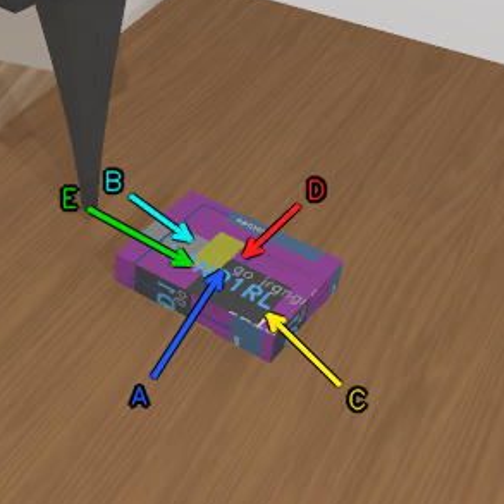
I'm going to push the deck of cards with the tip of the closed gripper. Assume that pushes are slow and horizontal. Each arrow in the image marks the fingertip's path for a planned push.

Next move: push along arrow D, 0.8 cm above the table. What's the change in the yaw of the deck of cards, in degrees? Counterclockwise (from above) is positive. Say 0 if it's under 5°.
0
